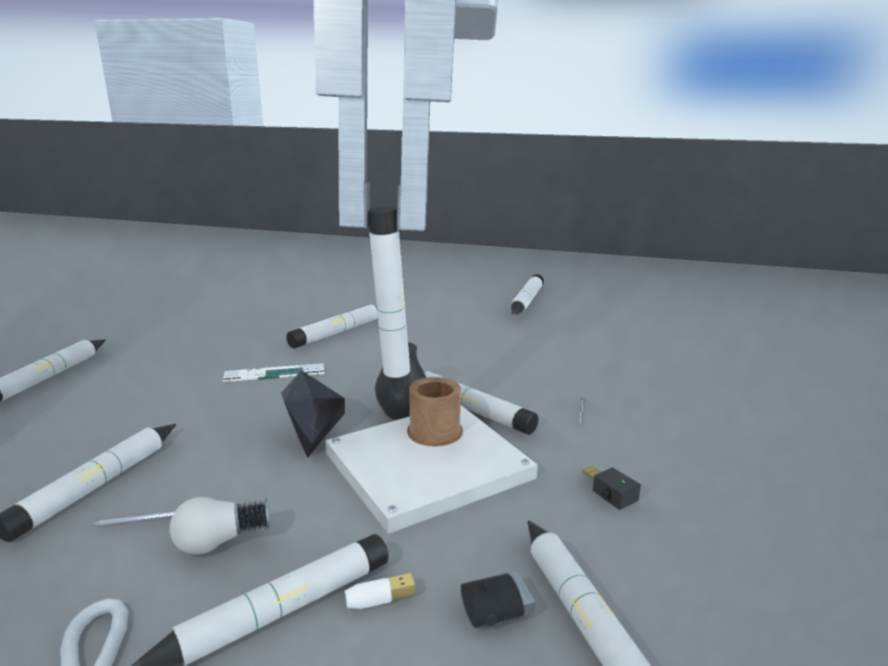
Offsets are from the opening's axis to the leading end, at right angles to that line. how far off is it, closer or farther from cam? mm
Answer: closer, 17 mm
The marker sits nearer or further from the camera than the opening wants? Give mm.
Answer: Nearer, 17 mm.
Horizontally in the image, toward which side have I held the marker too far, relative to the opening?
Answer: The left.
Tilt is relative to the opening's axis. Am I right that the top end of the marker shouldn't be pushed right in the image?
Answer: No
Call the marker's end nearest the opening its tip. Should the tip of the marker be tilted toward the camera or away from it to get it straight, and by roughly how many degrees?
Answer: Toward the camera, 4°
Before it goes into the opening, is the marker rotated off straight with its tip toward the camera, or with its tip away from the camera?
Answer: It's rotated with its tip away from the camera.
